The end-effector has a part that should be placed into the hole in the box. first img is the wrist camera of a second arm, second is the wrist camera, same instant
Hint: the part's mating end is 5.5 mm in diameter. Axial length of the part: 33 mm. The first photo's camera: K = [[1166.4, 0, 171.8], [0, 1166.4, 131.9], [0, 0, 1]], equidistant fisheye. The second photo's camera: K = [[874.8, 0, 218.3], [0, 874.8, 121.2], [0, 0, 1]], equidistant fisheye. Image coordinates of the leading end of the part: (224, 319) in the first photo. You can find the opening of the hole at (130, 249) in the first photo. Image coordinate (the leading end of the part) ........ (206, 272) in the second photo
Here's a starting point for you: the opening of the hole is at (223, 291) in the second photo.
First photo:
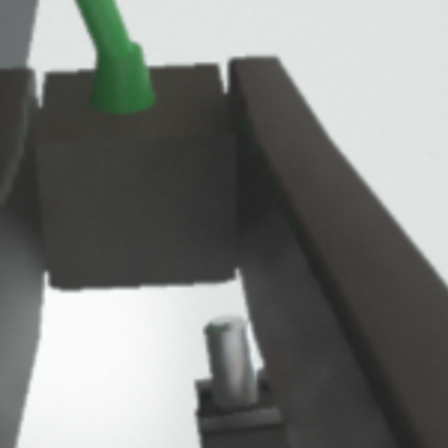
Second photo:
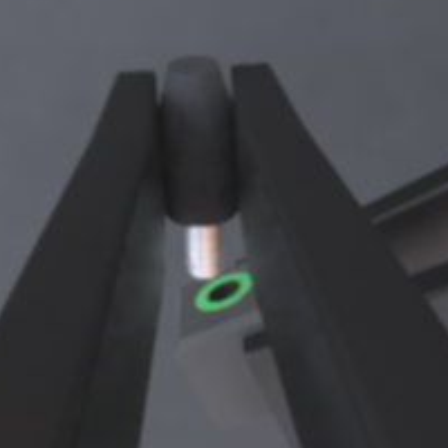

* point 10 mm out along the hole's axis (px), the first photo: (134, 321)
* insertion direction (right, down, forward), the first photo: [-0.03, -0.90, -0.43]
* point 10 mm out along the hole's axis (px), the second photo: (198, 242)
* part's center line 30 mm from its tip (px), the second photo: (194, 86)
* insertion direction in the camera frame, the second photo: [0.41, 0.87, 0.29]
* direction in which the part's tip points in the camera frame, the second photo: [0.05, 0.91, 0.41]
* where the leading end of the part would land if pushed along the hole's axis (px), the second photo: (232, 322)
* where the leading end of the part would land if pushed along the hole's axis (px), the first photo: (224, 249)
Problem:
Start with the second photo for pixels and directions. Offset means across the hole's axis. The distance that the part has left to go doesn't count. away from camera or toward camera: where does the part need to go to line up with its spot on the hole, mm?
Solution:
away from camera, 11 mm
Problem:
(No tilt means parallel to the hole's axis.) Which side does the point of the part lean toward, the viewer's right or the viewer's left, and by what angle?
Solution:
The viewer's left, 19.3°
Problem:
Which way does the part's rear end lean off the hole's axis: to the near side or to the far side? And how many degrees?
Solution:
near side, 10.5 deg
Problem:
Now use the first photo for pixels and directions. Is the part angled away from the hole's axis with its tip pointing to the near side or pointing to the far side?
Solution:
far side
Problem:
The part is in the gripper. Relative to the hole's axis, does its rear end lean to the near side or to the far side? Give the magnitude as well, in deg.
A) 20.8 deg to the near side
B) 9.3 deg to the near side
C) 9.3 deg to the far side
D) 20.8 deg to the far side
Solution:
A
